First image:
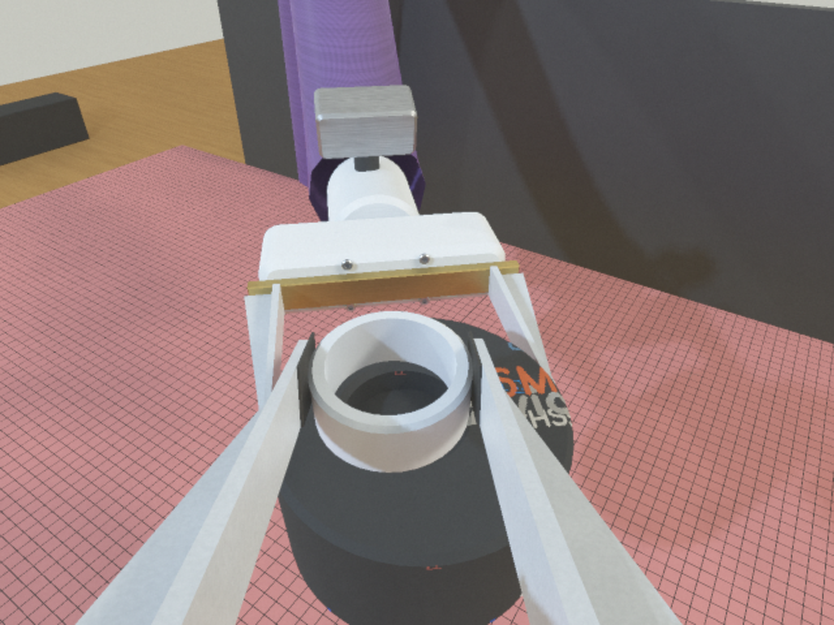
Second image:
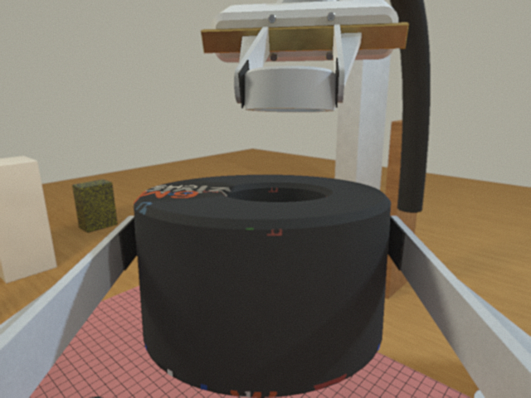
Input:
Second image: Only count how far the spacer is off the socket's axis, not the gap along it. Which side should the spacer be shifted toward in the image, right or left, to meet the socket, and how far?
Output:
Left, 4.8 mm

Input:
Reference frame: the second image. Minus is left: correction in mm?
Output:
-4.8 mm

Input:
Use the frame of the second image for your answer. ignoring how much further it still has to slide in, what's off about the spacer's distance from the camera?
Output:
it's too far
